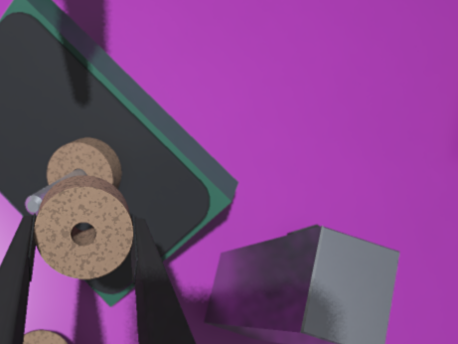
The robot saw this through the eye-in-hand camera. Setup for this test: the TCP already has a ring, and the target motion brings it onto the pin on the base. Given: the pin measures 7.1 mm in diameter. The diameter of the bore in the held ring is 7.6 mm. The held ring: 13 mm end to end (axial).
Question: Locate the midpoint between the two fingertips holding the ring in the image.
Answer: [83, 226]
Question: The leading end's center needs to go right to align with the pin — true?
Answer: No
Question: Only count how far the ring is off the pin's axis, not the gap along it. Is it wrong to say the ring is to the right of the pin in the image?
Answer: No
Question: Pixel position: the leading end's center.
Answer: [83, 219]
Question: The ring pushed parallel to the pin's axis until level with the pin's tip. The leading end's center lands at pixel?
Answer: [89, 214]
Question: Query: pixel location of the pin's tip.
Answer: [32, 206]
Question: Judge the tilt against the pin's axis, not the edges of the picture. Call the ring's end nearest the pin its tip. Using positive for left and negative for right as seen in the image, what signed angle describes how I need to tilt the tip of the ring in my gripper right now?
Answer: -20°
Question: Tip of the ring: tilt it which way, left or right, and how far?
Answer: 20° to the right
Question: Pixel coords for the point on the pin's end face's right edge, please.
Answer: [38, 207]
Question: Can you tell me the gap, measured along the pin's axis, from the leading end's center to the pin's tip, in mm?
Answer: 5.2
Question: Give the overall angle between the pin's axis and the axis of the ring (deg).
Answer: 20
